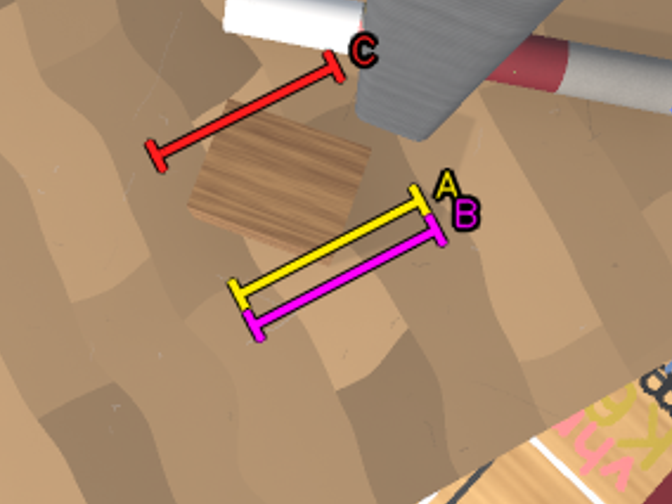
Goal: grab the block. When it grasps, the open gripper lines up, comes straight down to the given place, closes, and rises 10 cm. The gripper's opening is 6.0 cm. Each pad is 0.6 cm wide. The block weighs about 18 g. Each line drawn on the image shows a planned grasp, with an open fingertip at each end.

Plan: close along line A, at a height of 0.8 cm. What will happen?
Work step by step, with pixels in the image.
Open fingertips: (238, 294) and (419, 200)
Way in: clear.
The fingers overlap it by 1.3 cm from their tips.
They only catch its edge, so the first finger pushes it aside.
Answer: A finger catches its edge, and pushes it aside.
